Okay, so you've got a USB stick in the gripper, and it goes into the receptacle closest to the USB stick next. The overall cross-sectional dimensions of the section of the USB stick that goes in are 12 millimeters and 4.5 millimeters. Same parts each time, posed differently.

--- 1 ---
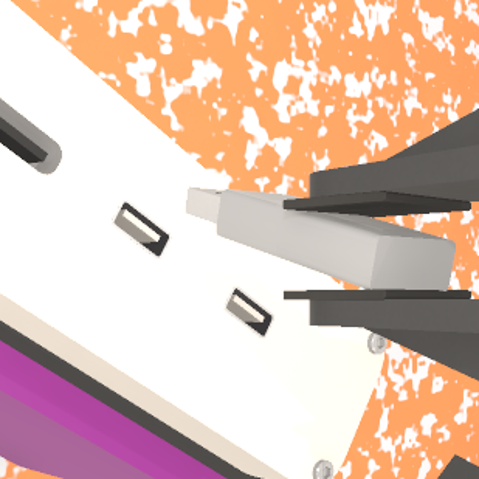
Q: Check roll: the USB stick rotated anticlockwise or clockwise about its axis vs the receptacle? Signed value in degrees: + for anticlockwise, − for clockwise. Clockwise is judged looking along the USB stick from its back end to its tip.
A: 30

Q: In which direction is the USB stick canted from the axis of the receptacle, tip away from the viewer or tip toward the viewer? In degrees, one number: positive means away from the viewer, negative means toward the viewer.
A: 6

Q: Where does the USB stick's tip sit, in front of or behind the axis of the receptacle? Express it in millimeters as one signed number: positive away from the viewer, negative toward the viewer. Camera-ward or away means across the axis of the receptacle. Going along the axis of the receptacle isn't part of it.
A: -6
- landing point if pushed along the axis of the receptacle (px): (116, 208)

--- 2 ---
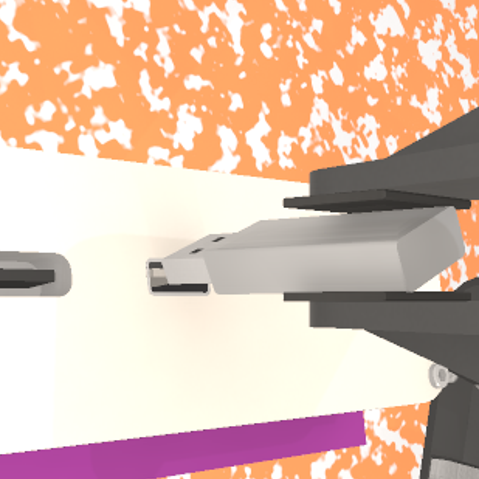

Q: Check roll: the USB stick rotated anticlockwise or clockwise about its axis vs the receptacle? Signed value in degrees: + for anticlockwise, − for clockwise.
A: 24

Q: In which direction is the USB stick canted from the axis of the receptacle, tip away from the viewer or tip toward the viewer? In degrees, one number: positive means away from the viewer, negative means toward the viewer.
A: 2

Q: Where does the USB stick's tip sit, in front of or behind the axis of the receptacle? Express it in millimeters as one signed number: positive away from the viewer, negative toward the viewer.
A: 2
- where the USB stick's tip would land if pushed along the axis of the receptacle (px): (183, 260)
